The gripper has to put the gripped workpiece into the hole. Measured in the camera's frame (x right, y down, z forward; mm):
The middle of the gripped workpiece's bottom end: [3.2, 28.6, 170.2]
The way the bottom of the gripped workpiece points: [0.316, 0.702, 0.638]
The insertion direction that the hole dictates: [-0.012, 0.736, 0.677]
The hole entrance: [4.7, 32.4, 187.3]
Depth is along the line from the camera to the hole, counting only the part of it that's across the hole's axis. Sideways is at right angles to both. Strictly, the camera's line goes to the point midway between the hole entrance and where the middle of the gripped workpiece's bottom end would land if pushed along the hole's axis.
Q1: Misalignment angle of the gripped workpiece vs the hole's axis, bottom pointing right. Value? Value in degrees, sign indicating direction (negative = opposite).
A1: 19
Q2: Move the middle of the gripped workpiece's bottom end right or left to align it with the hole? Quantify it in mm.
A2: 1 mm right
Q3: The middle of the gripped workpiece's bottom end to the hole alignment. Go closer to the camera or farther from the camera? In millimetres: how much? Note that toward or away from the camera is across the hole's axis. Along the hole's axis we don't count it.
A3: 10 mm farther
